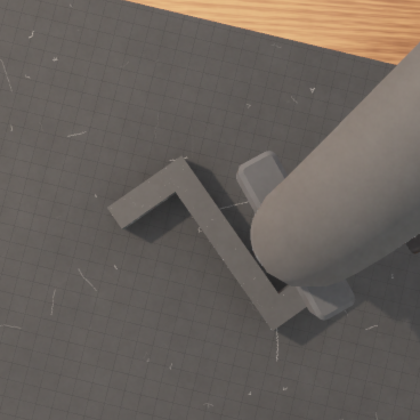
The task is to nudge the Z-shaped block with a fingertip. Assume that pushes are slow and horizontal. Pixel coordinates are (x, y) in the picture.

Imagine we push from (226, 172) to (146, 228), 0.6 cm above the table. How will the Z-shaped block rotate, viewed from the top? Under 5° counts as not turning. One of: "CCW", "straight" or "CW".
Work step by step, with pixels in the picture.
In the picture, it goes mostly left.
The center of mass is at (226, 242).
The push's line passes above the center of mass.
Pushing left, above the center of mass, turns it counterclockwise.
Answer: CCW
